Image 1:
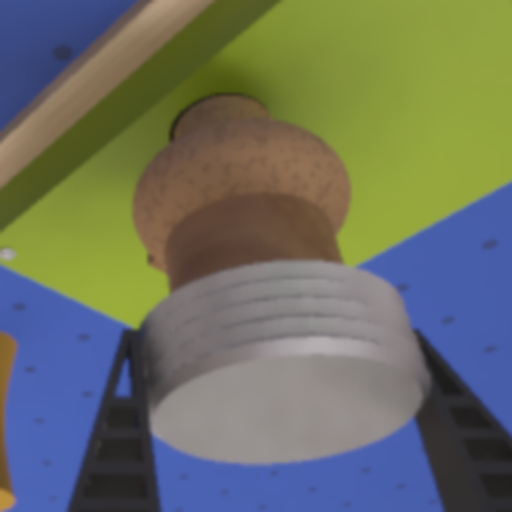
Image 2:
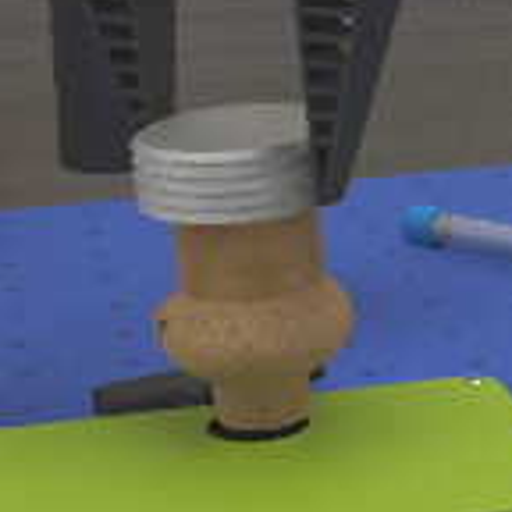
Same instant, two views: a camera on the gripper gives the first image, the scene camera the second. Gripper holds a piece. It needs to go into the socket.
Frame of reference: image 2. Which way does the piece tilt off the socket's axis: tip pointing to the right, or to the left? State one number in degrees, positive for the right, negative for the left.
2

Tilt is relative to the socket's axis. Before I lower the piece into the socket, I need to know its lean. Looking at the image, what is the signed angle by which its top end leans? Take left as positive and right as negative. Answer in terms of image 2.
2°

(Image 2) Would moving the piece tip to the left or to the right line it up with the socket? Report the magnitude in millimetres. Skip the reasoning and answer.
left, 1.4 mm

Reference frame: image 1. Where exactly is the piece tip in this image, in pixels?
(222,129)

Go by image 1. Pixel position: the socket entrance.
(219,131)

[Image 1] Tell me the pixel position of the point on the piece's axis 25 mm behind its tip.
(243,227)

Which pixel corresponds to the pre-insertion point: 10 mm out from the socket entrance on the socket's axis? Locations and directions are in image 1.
(228,165)

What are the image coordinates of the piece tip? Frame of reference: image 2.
(264,413)

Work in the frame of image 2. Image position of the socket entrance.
(257,424)

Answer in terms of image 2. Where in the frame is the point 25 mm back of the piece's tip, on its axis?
(253,297)

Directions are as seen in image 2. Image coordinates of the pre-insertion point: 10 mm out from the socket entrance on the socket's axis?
(255,377)

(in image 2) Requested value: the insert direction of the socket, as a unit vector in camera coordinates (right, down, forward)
[0.04, 0.98, 0.18]

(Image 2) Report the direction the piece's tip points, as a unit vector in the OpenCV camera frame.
[0.08, 0.97, 0.21]

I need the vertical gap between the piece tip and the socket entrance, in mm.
1.6 mm

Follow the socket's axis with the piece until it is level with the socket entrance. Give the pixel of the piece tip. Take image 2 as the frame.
(264,421)

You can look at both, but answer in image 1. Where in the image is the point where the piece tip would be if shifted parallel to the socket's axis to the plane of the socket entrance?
(220,123)

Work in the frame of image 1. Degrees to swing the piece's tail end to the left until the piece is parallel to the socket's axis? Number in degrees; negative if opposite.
-1

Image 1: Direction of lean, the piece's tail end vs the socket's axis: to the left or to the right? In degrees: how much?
left, 1°
